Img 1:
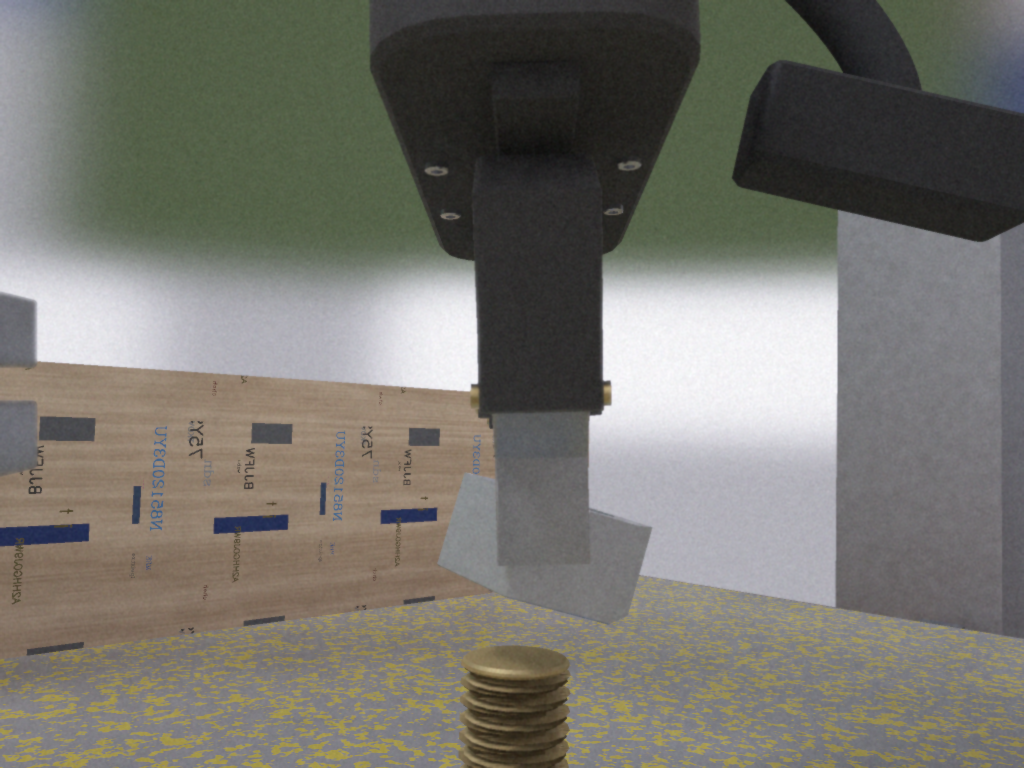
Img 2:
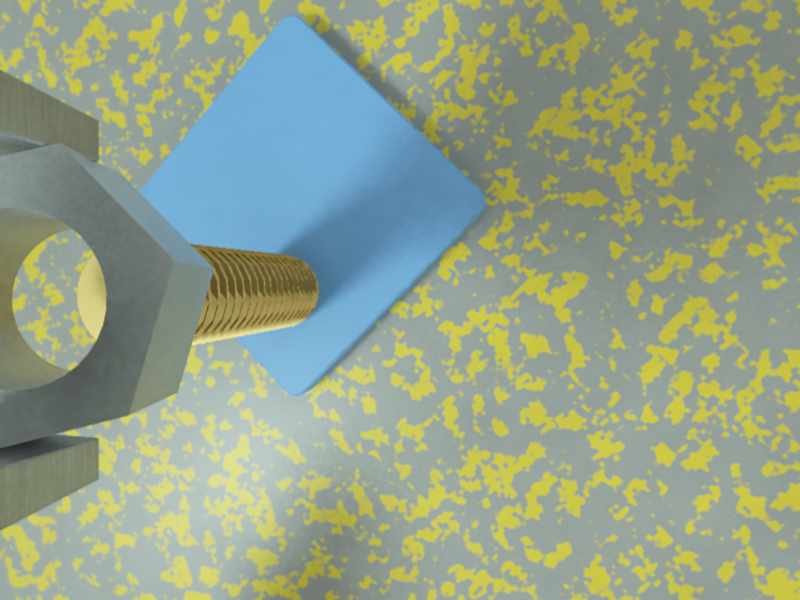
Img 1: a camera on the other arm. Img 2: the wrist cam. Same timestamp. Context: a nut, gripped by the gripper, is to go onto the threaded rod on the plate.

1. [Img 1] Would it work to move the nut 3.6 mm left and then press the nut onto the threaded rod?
Not yet. Tilt the nut's back end 15° left and 2° closer to the camera, pivoting on its leading end. Then make that move, and guide it straight on.
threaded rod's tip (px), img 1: x=516, y=657
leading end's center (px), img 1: x=534, y=591
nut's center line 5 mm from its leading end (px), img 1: x=540, y=569
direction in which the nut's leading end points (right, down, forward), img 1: [-0.28, 0.95, -0.08]
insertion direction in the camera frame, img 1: [-0.03, 1.00, -0.06]
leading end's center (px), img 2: x=87, y=299
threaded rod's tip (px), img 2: x=124, y=296
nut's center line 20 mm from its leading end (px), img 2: x=14, y=299
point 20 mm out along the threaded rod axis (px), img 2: x=41, y=299
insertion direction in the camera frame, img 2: [0.21, -0.03, 0.98]
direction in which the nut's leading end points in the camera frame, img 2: [-0.05, 0.00, 1.00]
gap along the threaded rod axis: 14.2 mm
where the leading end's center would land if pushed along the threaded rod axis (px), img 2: x=140, y=297
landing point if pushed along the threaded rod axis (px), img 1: x=532, y=657
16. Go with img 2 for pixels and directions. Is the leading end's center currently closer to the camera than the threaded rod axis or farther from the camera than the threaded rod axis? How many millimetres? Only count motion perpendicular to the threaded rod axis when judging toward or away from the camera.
closer, 3.6 mm
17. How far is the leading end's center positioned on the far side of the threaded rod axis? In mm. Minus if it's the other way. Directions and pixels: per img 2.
-3.6
